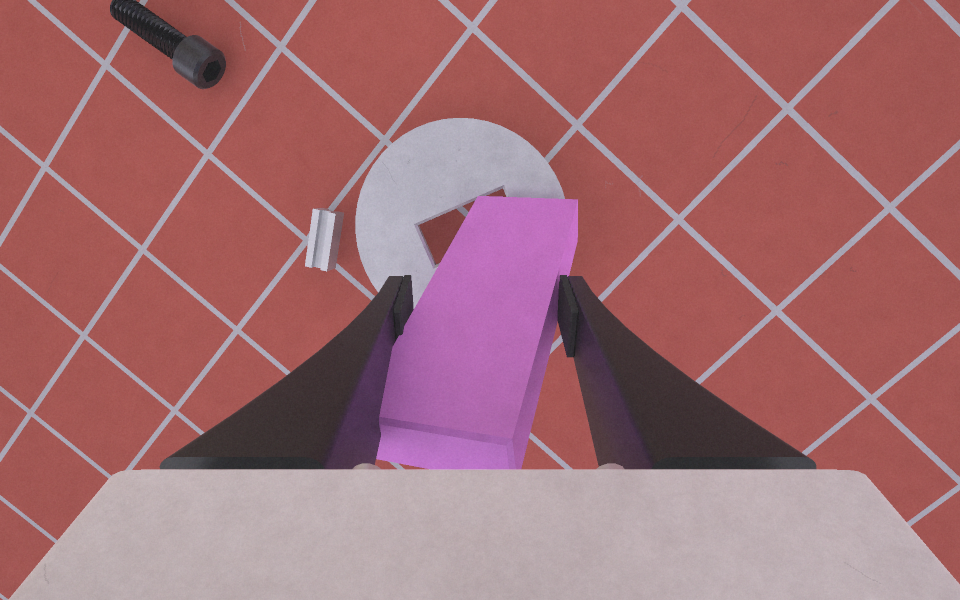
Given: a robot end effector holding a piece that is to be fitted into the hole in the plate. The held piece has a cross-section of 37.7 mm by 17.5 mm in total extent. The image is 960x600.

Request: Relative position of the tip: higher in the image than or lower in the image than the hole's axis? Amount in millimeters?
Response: higher, 5.0 mm
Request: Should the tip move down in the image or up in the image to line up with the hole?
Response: down
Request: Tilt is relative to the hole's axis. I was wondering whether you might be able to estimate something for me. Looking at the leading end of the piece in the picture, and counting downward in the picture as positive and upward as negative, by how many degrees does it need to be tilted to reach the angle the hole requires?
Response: +28°
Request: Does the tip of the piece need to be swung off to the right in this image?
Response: No.
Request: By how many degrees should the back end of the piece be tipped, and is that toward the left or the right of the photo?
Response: 10°, toward the right.
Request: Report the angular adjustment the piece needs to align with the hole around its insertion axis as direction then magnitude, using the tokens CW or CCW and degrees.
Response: CCW 22
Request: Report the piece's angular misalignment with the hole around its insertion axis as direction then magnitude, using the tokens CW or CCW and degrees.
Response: CW 22
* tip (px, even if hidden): [528, 216]
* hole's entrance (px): [467, 227]
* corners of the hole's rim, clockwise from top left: [416, 225], [502, 188], [519, 230], [434, 265]
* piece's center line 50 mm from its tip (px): [496, 298]
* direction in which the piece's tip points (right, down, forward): [0.27, -0.63, 0.73]
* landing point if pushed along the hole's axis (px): [529, 215]
